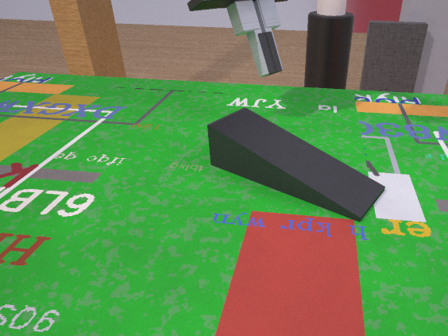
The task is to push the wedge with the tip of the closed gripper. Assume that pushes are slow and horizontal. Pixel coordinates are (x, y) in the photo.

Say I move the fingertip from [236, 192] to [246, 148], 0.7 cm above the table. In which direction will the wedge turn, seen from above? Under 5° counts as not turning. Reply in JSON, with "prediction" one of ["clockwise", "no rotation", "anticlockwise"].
{"prediction": "clockwise"}
